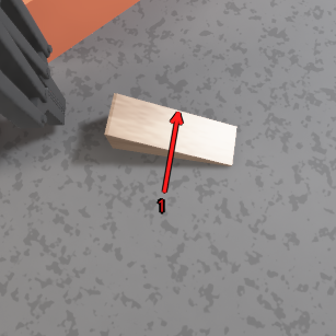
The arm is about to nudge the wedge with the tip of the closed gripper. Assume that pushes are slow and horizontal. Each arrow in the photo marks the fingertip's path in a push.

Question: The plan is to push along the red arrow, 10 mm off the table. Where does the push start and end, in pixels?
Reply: From (164, 191) to (178, 113)

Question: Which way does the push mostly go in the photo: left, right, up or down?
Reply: up

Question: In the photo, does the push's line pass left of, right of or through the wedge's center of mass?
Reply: Right of it

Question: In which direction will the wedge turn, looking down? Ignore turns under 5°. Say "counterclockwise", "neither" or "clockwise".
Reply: counterclockwise
